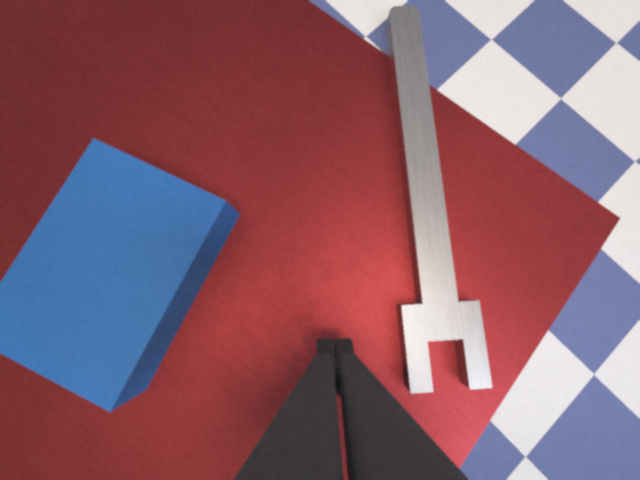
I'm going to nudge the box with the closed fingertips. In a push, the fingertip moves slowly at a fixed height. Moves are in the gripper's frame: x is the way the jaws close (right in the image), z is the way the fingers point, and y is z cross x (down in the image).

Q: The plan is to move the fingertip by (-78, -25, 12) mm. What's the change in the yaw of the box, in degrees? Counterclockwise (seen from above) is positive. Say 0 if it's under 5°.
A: 0

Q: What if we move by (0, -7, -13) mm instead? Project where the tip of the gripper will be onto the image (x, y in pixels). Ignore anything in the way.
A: (336, 355)
